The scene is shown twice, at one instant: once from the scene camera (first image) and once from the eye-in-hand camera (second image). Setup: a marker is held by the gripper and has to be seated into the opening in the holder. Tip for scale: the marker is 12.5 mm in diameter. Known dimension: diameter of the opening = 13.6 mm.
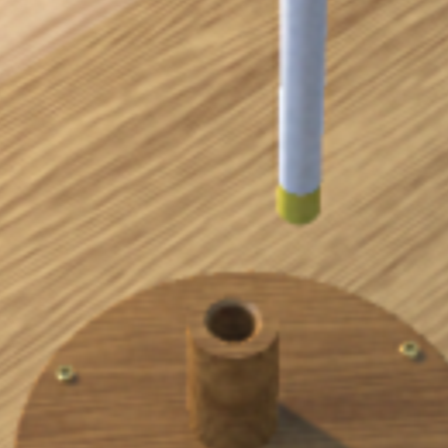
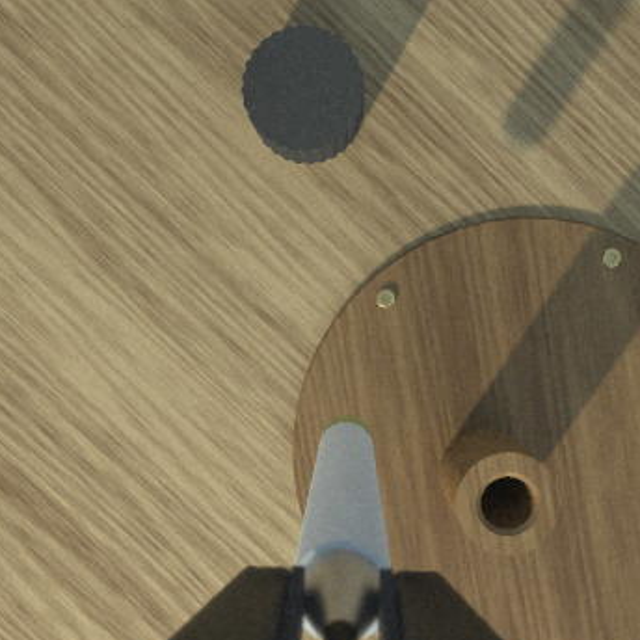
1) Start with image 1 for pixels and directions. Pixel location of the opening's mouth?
(233,320)
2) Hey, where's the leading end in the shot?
(299,211)
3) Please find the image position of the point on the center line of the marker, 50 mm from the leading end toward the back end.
(302,93)
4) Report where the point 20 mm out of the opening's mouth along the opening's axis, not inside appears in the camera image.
(232,275)
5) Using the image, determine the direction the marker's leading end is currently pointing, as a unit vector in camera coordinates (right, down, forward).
[0.06, 0.77, 0.64]
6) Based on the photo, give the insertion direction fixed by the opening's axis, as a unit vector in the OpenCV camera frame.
[0.06, 0.77, 0.64]
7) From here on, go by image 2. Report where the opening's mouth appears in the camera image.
(508,504)
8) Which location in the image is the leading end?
(346,439)
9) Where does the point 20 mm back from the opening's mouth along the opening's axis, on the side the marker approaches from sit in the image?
(522,522)
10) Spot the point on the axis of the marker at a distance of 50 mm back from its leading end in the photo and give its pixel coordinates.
(345,475)
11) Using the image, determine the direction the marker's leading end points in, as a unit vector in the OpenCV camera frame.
[0.00, -0.08, 1.00]
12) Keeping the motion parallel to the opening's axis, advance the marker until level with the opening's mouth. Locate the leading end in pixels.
(346,438)
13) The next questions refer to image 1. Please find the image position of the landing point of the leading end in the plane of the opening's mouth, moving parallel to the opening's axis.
(298,215)
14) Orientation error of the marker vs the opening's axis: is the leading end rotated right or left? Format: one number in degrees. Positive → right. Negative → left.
0
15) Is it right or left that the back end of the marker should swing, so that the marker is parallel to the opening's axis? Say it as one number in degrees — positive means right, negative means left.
0
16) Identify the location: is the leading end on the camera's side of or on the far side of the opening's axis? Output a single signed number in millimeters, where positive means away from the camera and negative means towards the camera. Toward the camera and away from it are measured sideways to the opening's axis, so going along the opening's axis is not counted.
40
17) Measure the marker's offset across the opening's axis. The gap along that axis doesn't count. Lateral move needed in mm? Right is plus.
-19 mm
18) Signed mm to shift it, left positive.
19 mm
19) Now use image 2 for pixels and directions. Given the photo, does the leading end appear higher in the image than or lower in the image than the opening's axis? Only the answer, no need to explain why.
Higher
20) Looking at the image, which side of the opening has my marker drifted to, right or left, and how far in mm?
Left, 41 mm
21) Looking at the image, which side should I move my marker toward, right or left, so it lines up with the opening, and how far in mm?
Right, 41 mm
